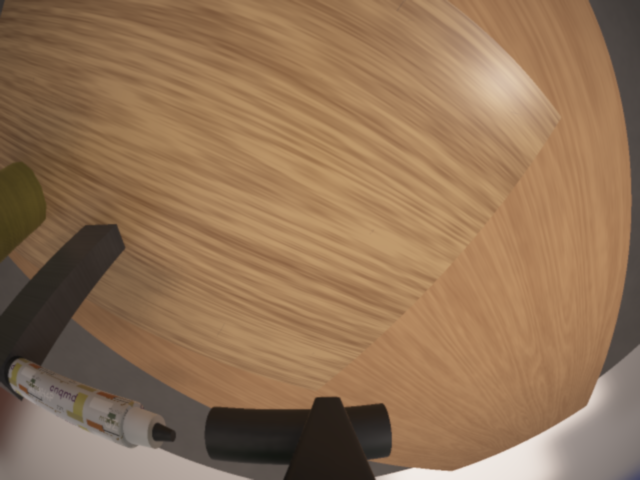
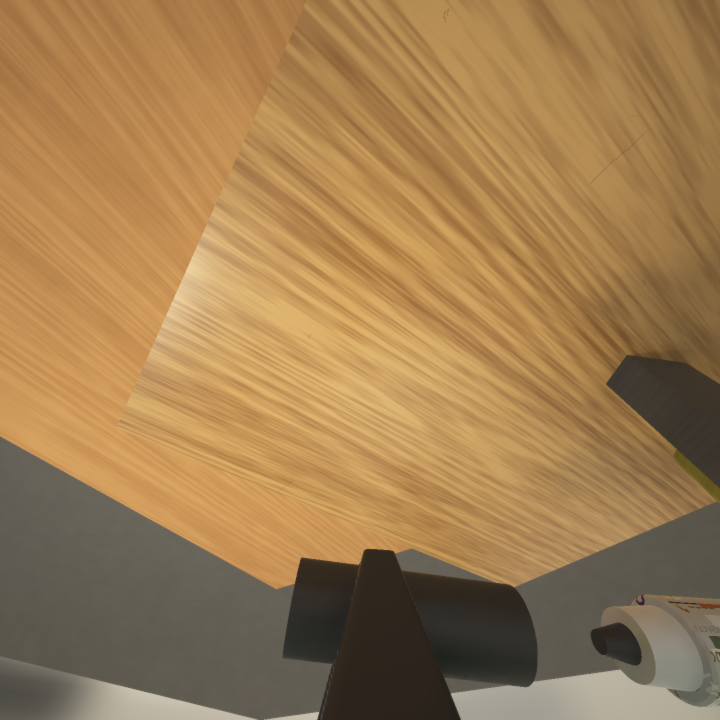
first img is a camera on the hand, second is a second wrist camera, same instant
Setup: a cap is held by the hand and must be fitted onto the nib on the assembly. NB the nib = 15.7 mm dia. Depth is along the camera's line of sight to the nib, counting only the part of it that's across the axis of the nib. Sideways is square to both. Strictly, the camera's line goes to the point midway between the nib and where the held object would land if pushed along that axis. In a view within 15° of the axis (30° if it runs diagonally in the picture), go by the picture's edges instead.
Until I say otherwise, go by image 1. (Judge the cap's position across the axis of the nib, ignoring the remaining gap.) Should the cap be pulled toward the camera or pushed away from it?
pushed

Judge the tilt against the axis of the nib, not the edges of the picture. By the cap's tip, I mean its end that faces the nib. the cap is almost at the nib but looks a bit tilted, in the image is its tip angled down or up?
its tip is angled down.

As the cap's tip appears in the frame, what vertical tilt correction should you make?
Tip tilted up

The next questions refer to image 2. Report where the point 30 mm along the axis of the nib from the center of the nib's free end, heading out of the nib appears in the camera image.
x=480, y=635

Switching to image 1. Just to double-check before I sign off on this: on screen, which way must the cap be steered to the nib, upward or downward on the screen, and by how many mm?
Downward, 4 mm

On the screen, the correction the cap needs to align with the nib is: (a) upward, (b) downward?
(b) downward

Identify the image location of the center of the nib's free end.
x=173, y=436

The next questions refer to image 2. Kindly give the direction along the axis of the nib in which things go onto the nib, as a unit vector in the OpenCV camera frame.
[0.99, 0.12, 0.08]

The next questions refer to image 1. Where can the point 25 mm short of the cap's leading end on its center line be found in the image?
x=287, y=437

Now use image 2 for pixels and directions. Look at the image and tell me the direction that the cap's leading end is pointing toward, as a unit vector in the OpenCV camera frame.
[0.99, 0.15, 0.03]

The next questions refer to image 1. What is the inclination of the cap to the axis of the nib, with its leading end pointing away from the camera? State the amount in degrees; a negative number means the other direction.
-0.9

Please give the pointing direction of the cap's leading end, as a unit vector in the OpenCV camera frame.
[-1.00, 0.03, -0.05]

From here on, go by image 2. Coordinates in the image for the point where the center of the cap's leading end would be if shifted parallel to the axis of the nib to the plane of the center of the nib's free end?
x=579, y=635

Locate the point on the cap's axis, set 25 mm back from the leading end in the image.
x=419, y=619

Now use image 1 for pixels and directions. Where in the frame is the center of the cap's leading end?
x=214, y=433

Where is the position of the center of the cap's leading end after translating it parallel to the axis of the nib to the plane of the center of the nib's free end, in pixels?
x=168, y=424

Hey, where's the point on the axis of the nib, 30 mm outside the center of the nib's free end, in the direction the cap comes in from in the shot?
x=251, y=449

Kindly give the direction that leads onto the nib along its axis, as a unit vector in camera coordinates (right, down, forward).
[-1.00, 0.00, 0.00]

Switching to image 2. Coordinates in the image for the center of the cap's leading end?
x=514, y=631

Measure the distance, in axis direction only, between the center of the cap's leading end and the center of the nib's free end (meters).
0.018

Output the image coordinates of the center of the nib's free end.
x=598, y=641

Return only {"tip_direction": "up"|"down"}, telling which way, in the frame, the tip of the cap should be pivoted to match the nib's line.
{"tip_direction": "up"}

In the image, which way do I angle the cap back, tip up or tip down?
Tip up
